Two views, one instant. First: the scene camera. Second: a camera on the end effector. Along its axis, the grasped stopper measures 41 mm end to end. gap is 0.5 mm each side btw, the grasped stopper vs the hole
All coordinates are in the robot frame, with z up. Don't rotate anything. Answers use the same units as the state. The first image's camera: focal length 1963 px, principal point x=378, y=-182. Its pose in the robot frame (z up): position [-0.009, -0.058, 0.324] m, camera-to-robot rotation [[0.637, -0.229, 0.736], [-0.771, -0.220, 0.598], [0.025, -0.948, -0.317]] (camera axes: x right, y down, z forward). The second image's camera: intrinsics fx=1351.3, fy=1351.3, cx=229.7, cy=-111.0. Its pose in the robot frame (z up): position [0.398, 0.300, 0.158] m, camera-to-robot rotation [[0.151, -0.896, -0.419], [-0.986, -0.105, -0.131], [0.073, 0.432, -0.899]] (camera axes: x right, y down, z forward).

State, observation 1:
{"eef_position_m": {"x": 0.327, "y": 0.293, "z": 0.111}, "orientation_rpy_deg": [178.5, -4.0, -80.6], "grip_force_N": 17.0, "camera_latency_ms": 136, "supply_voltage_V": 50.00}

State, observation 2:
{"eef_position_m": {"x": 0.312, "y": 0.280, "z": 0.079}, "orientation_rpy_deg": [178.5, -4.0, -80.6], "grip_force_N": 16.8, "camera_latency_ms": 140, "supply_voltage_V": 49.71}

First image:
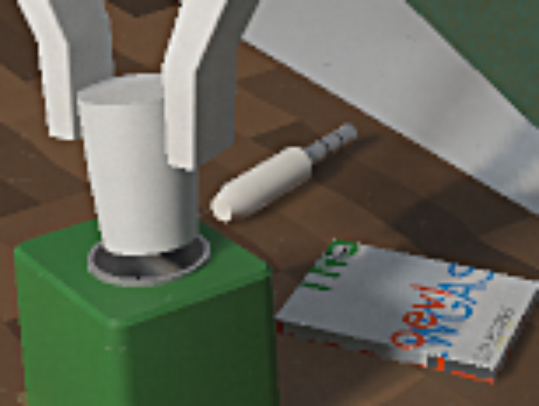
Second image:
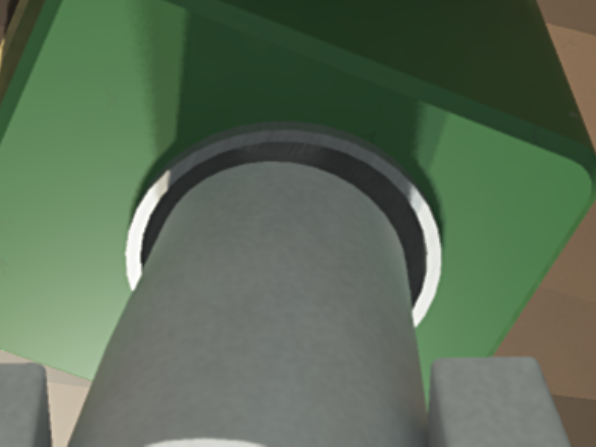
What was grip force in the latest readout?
16.8 N
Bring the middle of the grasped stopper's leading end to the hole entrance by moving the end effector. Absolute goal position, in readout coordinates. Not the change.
{"x": 0.310, "y": 0.279, "z": 0.076}
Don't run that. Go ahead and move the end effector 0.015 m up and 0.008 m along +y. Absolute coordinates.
{"x": 0.312, "y": 0.288, "z": 0.094}
